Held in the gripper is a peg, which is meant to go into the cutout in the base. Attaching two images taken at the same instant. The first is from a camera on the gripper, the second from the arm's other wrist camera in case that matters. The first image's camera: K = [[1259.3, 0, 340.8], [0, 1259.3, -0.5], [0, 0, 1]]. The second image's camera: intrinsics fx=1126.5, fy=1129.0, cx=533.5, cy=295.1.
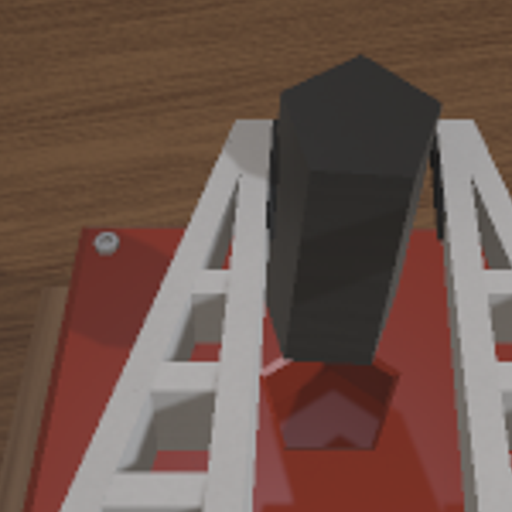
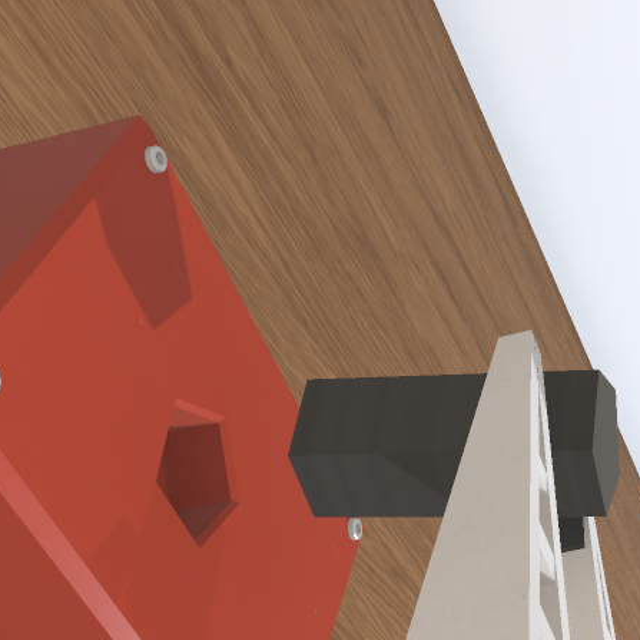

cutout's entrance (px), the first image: (329, 392)
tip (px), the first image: (328, 309)
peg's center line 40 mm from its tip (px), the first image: (359, 133)
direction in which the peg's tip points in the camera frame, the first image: [-0.10, 0.71, 0.70]
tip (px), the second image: (320, 445)
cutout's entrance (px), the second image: (200, 469)
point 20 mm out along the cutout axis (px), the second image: (321, 450)
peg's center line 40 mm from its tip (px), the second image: (586, 440)
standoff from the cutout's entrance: 19.5 mm
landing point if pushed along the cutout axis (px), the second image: (203, 463)
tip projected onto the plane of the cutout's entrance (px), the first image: (329, 385)
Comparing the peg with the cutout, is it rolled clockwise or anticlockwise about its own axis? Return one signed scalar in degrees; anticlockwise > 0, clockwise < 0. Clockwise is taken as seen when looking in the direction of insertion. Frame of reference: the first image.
0
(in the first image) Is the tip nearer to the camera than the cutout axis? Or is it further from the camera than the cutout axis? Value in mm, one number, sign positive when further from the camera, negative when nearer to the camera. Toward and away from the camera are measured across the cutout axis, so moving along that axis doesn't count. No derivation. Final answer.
1.3
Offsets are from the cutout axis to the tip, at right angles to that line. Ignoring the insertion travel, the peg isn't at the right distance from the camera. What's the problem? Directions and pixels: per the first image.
It's too far from the camera.
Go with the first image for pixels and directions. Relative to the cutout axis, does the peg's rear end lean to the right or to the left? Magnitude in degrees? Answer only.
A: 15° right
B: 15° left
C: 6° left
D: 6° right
D
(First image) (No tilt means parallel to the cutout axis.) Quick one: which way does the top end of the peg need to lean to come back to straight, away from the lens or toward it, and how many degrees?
Away from the lens, 4°
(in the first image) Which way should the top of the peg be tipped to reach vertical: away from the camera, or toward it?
away
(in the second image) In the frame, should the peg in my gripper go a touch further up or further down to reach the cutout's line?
down
